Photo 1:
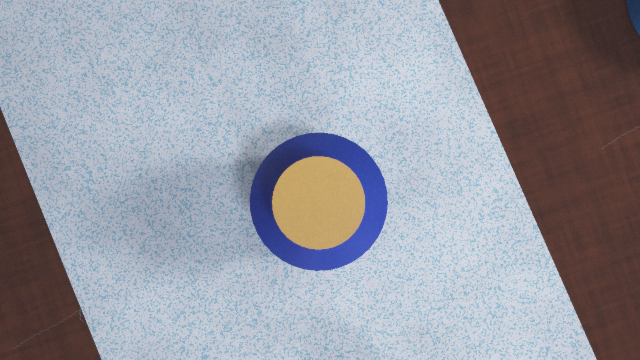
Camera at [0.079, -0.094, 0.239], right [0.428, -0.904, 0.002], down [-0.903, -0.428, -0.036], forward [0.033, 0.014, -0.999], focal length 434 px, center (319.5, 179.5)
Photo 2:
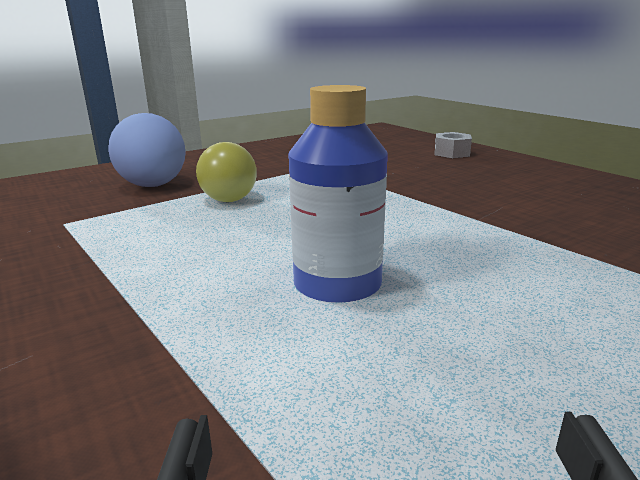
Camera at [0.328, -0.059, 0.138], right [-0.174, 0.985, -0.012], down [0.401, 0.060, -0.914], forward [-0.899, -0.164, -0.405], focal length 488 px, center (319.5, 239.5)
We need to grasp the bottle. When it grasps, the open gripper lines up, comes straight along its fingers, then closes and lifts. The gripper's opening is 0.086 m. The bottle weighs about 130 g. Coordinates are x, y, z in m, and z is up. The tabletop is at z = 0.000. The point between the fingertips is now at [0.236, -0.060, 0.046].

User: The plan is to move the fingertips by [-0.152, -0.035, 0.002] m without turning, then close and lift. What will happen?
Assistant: It's held firmly, and lifts cleanly.

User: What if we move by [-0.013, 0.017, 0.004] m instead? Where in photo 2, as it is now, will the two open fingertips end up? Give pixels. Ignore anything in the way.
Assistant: [287, 394] and [617, 390]

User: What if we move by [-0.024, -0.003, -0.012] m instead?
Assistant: [234, 402] and [520, 399]
